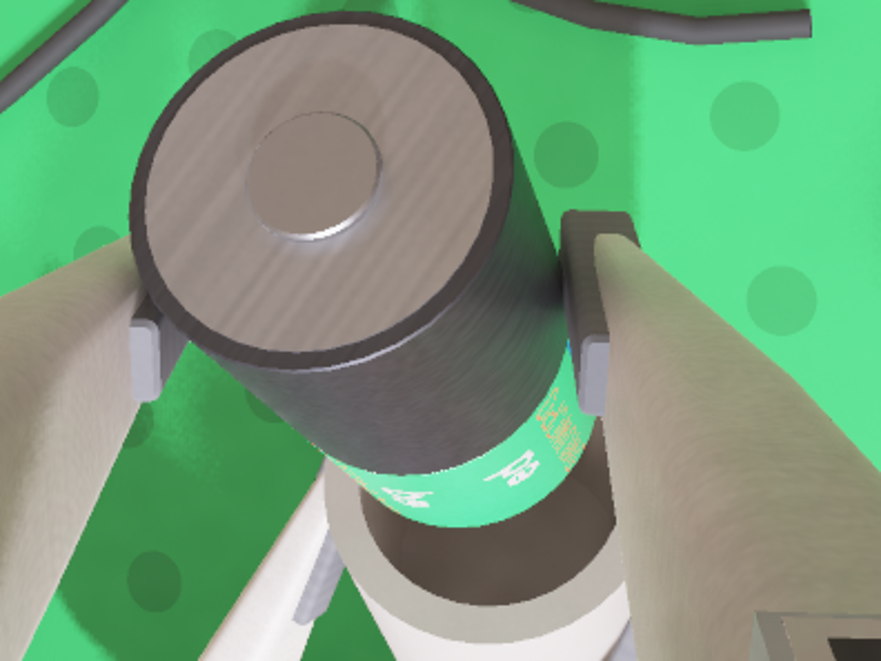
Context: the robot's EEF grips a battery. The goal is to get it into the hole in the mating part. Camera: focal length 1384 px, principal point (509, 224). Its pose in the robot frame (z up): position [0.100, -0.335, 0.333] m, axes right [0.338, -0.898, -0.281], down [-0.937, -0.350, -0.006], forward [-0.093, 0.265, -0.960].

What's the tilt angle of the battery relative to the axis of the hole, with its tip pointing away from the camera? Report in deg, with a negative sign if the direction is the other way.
5

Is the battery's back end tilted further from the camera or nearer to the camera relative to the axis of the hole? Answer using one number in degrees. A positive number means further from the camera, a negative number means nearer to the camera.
-5

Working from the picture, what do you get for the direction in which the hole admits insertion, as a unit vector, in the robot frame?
[-0.53, 0.00, -0.85]

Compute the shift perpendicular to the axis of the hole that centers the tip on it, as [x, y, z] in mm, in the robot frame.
[-3.0, -4.4, 1.9]

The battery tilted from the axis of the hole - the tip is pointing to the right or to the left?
right

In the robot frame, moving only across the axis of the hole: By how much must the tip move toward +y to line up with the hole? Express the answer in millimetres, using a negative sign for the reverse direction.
-4.4

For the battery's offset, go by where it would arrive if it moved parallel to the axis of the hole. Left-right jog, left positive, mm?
-1.3 mm

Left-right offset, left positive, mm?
1.3 mm

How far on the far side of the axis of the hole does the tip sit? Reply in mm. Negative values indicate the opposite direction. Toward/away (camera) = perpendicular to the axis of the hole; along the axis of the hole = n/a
5.5

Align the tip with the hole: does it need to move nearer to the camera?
yes
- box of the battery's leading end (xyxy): [334, 268, 598, 527]
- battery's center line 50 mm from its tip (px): (352, 232)
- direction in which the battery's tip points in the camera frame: [0.17, 0.40, 0.90]
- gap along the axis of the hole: 14.0 mm
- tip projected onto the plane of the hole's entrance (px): (473, 435)
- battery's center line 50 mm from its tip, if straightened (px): (418, 172)
